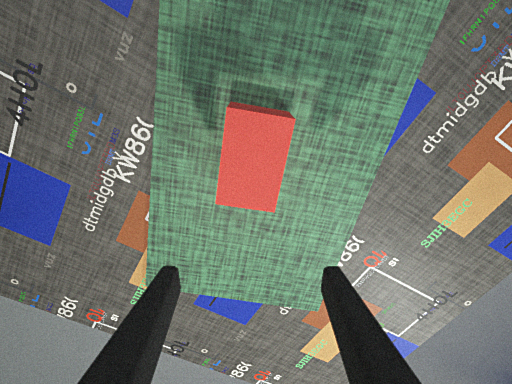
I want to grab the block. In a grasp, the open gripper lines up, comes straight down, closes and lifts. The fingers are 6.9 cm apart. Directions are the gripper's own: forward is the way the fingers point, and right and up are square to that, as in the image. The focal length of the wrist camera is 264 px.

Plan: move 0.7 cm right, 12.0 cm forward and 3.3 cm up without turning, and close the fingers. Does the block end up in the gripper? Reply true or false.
true

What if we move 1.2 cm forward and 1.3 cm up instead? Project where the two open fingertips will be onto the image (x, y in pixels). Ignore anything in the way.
(182, 241) and (319, 241)

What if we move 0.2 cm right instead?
(183, 278) and (326, 278)

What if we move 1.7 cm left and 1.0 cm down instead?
(147, 294) and (285, 294)

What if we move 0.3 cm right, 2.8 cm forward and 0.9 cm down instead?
(198, 256) and (314, 257)
